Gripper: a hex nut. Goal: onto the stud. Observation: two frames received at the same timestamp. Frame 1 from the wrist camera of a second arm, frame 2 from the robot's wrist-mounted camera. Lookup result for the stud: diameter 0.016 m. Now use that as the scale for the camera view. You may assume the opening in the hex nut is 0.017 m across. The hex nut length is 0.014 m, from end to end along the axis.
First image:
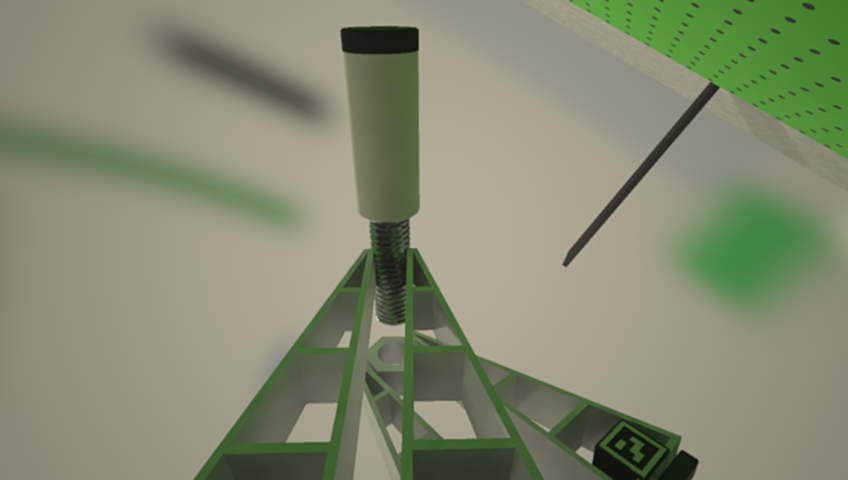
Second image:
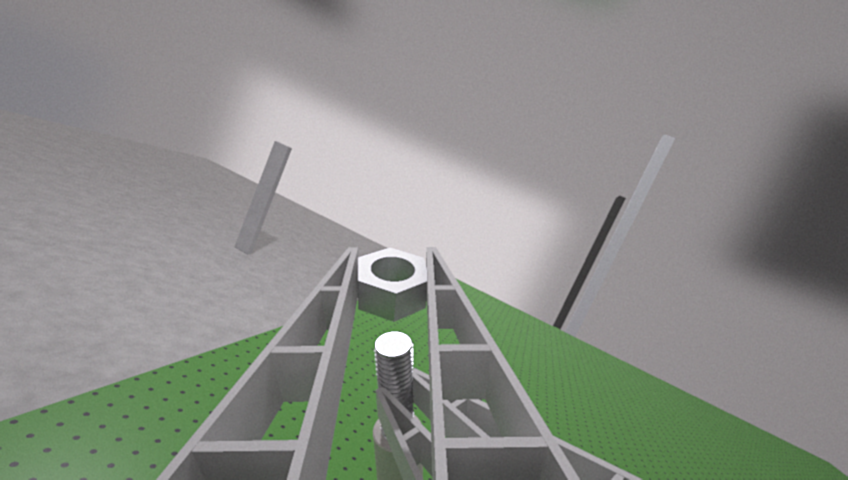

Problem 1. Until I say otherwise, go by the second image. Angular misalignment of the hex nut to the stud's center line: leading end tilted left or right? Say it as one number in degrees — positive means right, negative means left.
-5
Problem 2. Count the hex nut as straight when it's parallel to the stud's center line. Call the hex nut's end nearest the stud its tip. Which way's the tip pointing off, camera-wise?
Away from the camera.
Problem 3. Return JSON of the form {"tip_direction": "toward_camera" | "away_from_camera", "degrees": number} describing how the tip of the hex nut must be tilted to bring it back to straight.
{"tip_direction": "toward_camera", "degrees": 5}
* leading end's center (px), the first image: (395, 352)
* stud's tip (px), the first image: (394, 314)
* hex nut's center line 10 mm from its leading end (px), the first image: (395, 370)
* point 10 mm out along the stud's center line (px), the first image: (394, 332)
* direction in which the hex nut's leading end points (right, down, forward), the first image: [0.03, -0.92, -0.38]
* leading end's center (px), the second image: (390, 297)
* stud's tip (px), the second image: (393, 343)
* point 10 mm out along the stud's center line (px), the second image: (392, 324)
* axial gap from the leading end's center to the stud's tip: 23 mm
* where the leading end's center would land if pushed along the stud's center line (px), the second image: (393, 343)
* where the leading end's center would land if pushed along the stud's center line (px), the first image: (393, 314)
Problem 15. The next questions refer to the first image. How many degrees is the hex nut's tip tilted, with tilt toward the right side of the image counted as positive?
2°
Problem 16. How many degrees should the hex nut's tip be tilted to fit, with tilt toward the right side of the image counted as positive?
-2°
